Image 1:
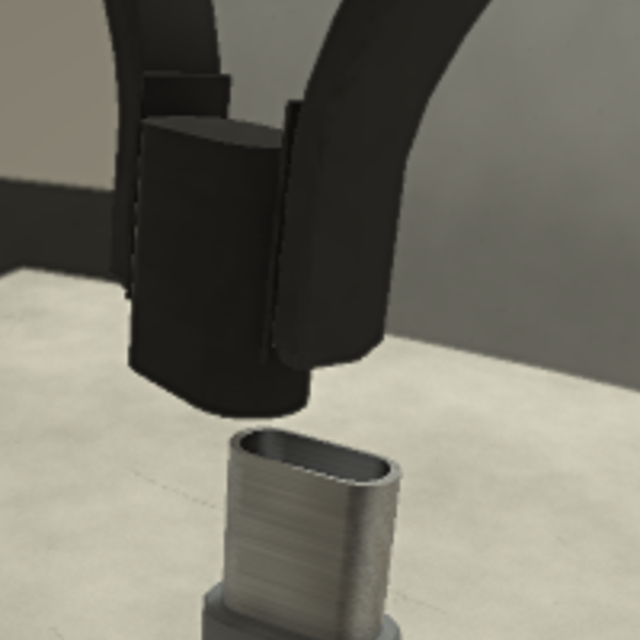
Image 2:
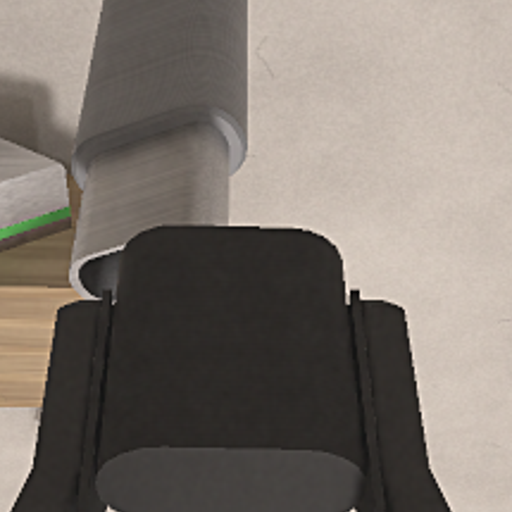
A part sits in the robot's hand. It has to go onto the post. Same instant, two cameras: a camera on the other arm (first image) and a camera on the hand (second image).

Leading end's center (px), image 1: [215, 382]
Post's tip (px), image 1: [314, 454]
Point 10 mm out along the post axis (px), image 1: [322, 355]
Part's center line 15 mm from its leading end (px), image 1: [227, 228]
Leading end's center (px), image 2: [231, 267]
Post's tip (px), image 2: [147, 267]
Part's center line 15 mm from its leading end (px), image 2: [231, 395]
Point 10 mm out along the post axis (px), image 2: [140, 340]
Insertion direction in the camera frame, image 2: [0.01, -0.71, 0.70]
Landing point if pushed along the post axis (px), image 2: [231, 228]
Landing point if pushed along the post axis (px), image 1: [212, 435]

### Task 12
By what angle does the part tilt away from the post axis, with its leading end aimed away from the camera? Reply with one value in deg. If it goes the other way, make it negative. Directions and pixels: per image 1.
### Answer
-2

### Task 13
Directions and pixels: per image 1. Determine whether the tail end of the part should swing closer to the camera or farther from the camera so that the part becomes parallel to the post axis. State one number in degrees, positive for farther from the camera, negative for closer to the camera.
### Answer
-2

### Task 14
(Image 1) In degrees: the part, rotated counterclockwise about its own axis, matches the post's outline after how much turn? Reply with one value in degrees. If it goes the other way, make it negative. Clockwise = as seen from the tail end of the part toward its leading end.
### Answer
25

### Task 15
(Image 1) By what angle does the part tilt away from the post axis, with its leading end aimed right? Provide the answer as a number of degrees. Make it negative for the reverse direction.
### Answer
-1

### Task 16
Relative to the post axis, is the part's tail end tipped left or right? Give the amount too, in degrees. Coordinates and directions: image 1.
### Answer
1° right

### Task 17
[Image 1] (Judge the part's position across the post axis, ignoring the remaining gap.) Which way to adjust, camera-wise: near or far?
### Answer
Near.

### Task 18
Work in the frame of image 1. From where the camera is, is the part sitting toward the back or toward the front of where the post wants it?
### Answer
back

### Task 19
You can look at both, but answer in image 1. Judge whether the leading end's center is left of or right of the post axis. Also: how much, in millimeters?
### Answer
10 mm left

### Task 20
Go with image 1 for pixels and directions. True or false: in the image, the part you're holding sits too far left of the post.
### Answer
True

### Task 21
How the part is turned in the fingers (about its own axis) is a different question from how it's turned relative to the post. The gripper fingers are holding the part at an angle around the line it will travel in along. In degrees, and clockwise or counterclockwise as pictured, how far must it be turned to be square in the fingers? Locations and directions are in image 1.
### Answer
2 degrees, counterclockwise

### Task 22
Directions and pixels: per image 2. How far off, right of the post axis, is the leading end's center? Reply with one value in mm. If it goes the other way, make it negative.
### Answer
8

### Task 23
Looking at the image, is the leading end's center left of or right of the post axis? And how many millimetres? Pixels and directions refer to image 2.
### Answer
8 mm right
